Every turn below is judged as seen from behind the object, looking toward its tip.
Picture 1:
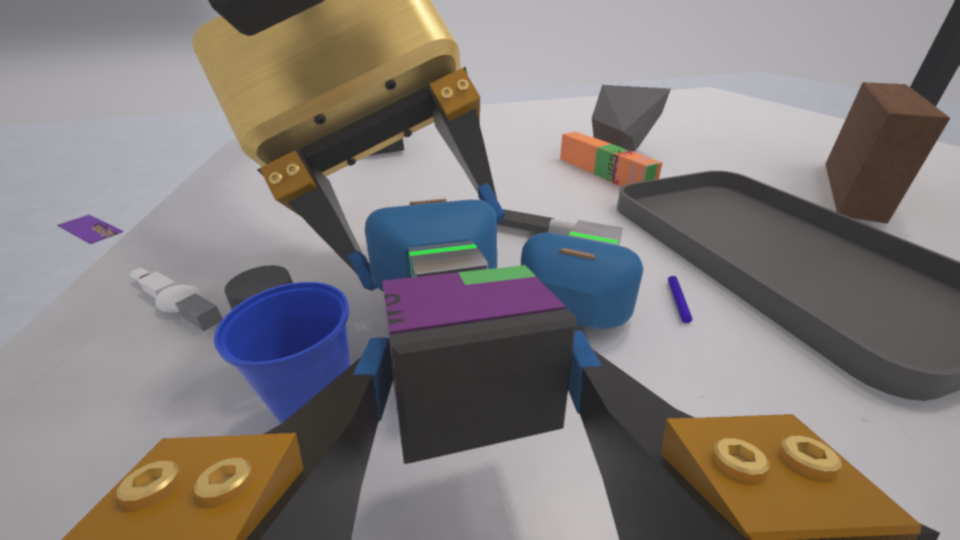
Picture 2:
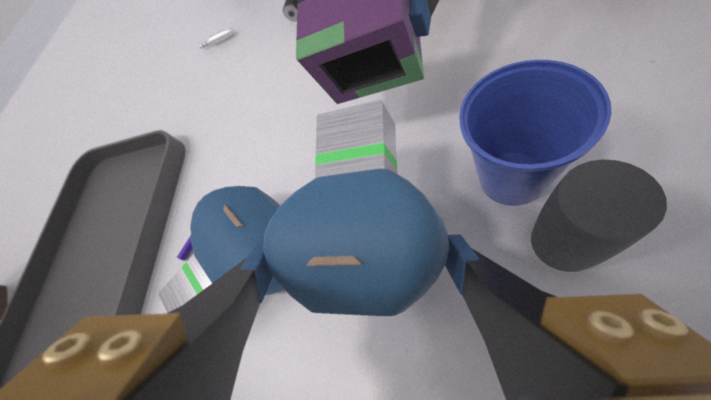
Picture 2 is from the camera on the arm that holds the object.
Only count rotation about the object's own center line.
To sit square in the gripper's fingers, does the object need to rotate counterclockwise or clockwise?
Clockwise

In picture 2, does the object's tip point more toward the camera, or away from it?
Away
